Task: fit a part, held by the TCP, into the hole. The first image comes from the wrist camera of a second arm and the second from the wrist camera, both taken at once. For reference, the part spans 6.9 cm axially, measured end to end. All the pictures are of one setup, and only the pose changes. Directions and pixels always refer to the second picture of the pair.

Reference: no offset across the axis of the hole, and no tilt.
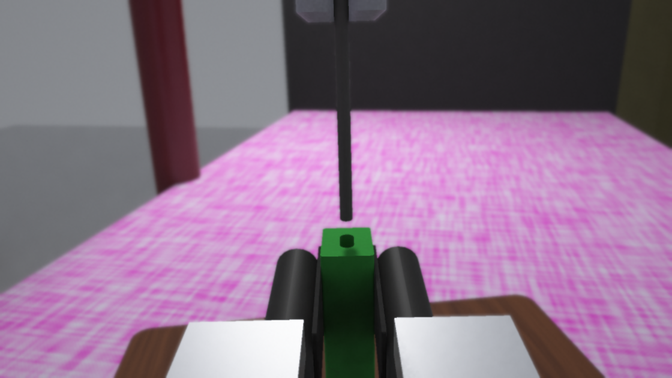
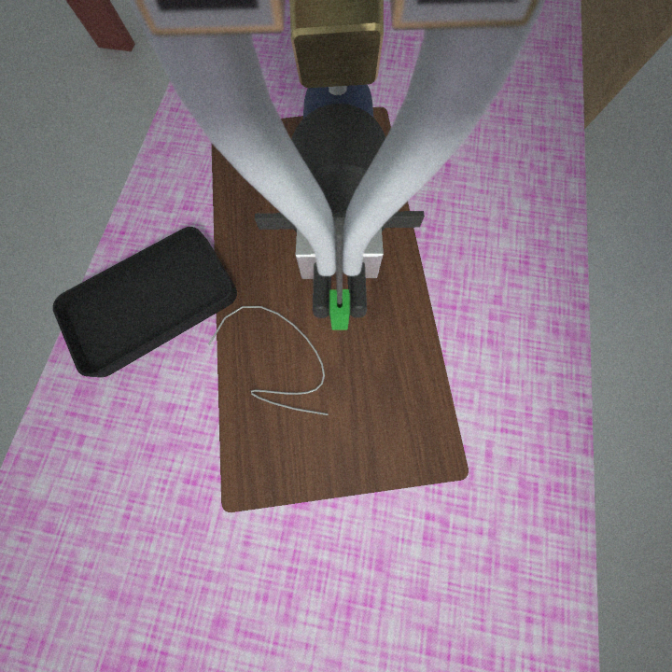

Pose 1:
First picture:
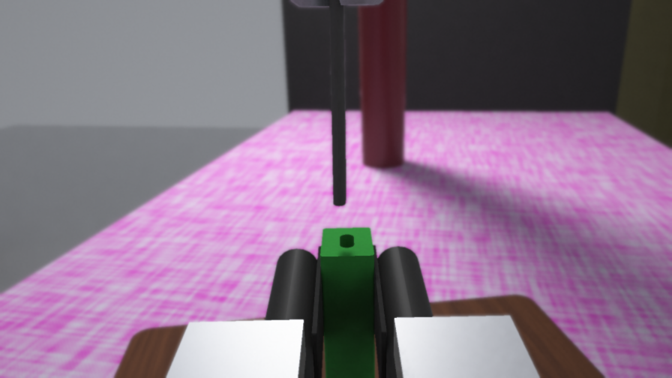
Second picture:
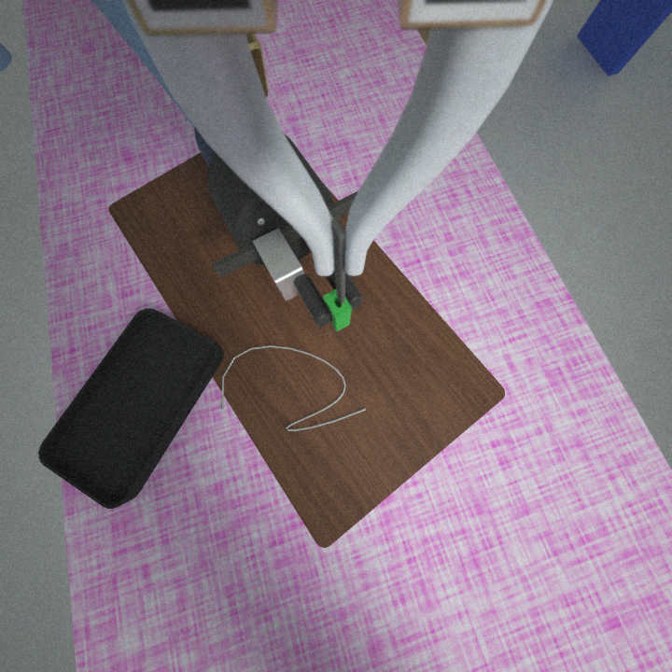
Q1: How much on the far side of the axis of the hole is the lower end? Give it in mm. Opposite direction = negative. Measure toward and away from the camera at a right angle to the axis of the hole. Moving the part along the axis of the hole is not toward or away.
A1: -1

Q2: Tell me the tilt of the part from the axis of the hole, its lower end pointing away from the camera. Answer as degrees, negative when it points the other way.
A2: 0

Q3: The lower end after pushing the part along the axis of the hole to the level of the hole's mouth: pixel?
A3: (340, 303)

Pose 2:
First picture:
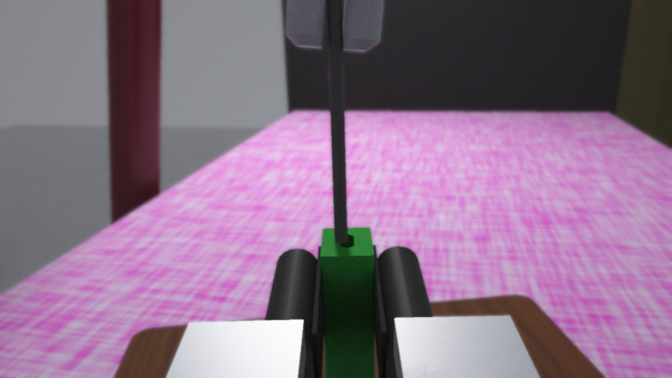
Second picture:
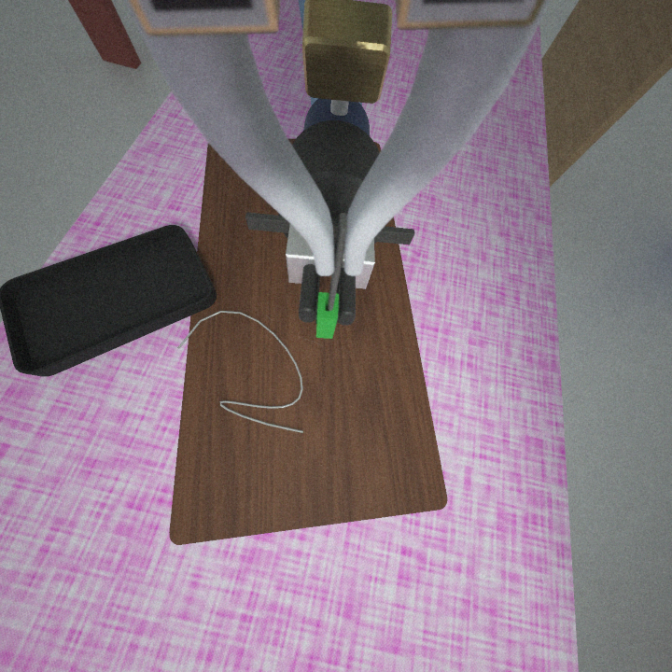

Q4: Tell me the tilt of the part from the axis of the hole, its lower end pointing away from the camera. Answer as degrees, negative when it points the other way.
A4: 0

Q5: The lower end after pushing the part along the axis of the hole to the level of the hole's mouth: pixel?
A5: (330, 305)
